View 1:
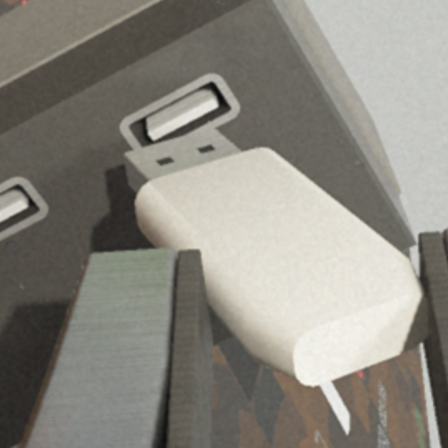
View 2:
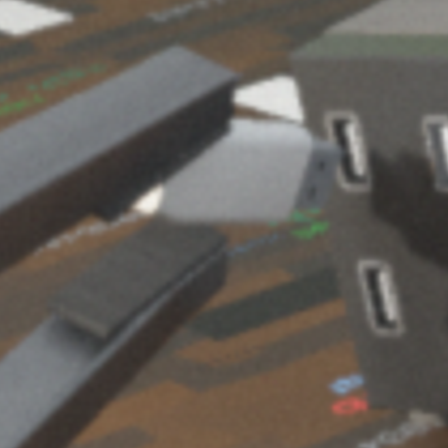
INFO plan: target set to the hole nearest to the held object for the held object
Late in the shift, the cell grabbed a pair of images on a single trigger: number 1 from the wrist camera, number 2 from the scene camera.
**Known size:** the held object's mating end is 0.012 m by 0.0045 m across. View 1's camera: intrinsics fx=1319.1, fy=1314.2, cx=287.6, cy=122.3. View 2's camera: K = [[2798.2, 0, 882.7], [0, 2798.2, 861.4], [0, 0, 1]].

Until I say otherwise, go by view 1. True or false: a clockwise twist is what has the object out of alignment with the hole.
True
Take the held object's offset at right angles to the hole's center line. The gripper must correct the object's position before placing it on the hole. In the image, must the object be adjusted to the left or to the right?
To the right
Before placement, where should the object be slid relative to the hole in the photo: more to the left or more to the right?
It should be slid more to the right.
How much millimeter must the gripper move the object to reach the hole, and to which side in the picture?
1.7 mm to the right
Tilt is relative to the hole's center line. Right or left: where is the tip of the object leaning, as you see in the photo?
left
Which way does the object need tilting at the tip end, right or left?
Right
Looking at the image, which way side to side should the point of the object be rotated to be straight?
Right
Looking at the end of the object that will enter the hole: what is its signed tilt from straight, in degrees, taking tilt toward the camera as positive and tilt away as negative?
-8°
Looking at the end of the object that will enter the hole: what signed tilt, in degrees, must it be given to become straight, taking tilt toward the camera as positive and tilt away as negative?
8°
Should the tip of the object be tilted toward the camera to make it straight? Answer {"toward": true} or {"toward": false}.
{"toward": true}
